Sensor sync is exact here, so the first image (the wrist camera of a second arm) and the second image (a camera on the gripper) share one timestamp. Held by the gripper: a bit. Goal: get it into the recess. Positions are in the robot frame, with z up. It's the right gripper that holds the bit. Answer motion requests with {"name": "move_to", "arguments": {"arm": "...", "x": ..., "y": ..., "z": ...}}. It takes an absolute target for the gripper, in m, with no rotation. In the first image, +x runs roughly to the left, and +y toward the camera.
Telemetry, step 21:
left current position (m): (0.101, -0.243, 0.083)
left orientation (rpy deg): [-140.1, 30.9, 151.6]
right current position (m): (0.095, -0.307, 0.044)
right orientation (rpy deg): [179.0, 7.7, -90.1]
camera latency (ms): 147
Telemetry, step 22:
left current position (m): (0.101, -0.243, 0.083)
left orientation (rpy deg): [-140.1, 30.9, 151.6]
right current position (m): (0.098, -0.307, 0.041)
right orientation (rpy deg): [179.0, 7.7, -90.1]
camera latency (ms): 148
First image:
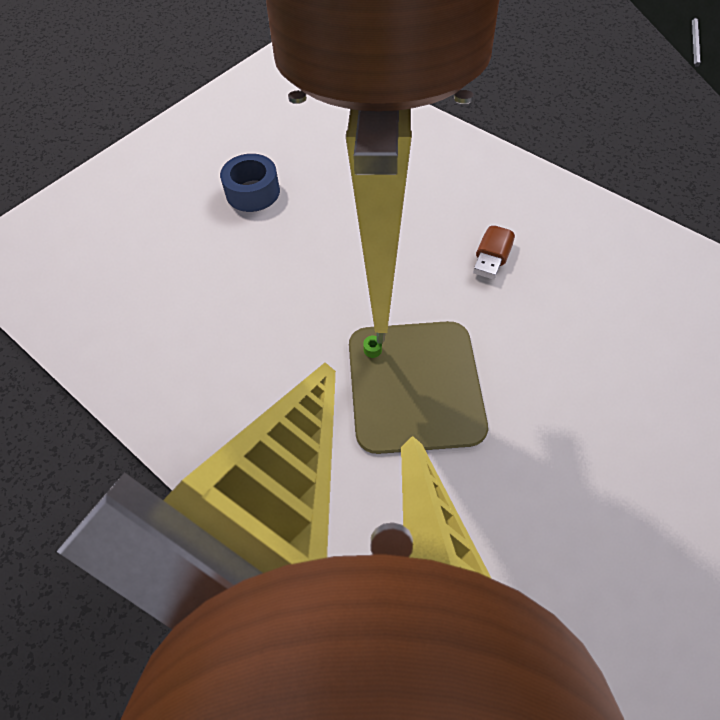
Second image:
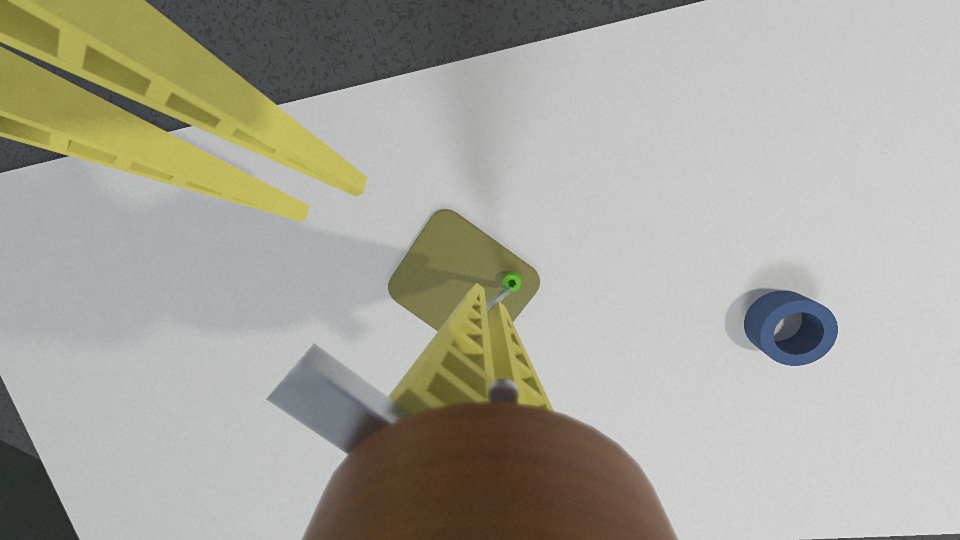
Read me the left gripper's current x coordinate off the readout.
0.101 m
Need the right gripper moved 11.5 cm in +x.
{"name": "move_to", "arguments": {"arm": "right", "x": 0.213, "y": -0.307, "z": 0.041}}
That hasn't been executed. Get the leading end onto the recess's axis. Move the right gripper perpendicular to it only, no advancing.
{"name": "move_to", "arguments": {"arm": "right", "x": 0.102, "y": -0.306, "z": 0.041}}
